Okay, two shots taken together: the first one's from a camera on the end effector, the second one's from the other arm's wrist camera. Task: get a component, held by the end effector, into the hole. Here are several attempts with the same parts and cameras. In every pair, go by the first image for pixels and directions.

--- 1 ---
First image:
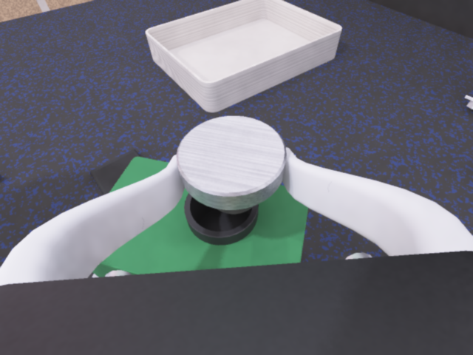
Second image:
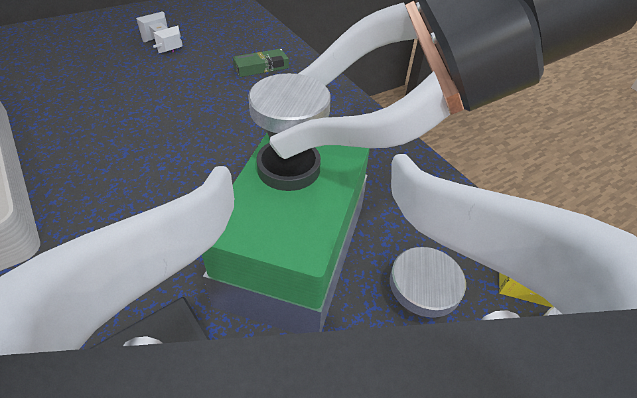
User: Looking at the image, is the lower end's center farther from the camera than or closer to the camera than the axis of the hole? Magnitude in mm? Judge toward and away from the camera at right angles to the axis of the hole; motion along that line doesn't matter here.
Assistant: Closer, 1.4 mm
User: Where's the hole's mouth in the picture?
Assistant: (221, 203)
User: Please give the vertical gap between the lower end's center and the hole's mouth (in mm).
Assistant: 10.1 mm

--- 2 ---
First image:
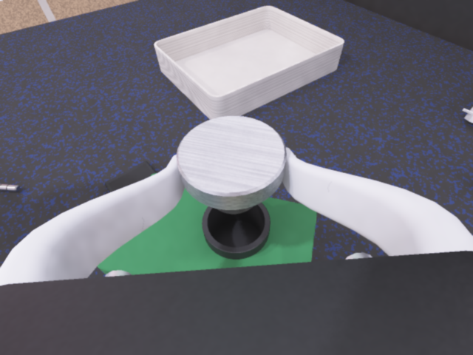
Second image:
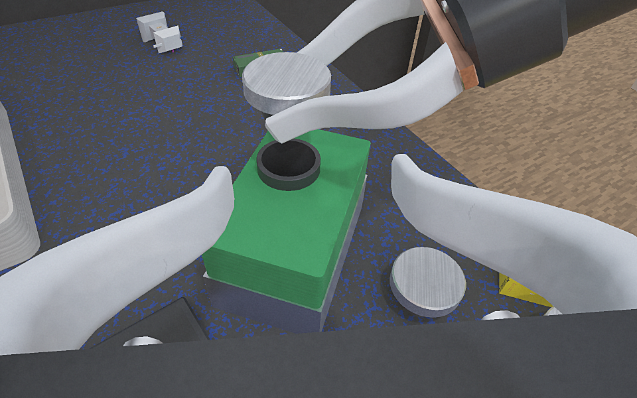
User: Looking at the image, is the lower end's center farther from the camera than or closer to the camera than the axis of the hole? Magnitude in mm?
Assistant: 0.0 mm
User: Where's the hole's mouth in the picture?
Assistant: (236, 220)
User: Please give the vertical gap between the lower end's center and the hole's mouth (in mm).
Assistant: 26.9 mm
